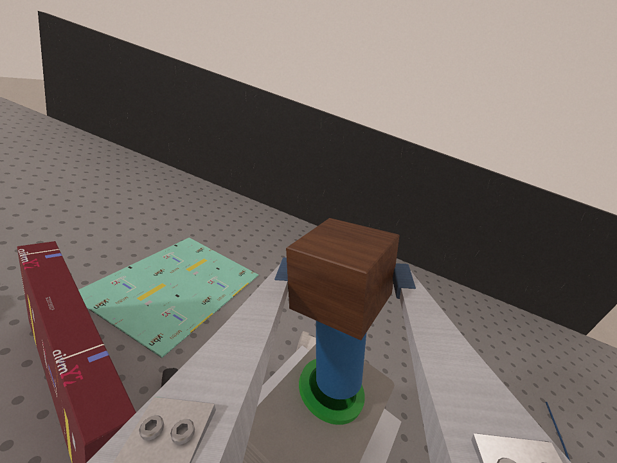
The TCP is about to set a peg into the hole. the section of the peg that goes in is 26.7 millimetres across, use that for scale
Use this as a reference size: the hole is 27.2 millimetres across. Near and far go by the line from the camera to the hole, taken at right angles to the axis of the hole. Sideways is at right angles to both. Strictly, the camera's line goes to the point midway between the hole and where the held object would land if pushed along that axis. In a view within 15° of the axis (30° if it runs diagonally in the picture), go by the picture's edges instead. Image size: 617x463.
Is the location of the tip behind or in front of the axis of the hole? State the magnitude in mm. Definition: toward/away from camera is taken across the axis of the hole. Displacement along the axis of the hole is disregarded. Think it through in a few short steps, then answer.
Tip at (338, 380), hole at (332, 386)
Gap along the axis ≈ 3.6 mm
Pushed straight in, it lands at (336, 384)
Its miss has a component of 3.8 px away from the viewer
Scale that way ≈ 1.37 px/mm
Offset = 3.8 / 1.37 = 2.8 mm
Answer: Behind, 2.8 mm

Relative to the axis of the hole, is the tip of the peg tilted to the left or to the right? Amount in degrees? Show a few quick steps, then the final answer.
Tip at (338, 380)
50 mm back along its center line: (341, 314)
If it were straight, that would be at (371, 318)
The difference has a component of 27.9 px to the left
At about 2.01 px/mm, that's 27.9 / 2.01 = 13.9 mm
Its tail end leans asin(13.9 / 50) = 16° that way, so its tip points to the right
Answer: Right, 16°
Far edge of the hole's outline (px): (341, 370)
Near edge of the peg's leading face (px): (331, 396)
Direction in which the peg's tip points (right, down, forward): [0.02, 0.90, 0.44]
